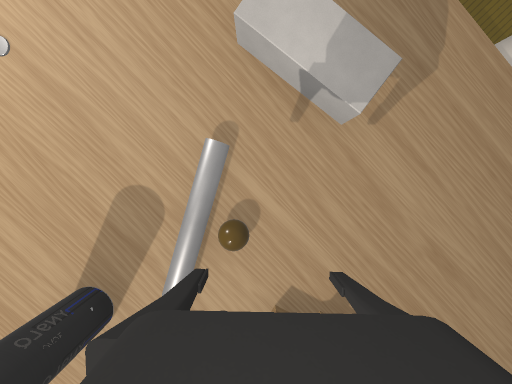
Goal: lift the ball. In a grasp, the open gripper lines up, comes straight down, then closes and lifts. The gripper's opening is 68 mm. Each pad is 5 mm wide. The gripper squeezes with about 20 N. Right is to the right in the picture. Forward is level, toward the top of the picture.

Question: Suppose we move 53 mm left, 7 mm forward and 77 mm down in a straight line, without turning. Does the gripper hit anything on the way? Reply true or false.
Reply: false
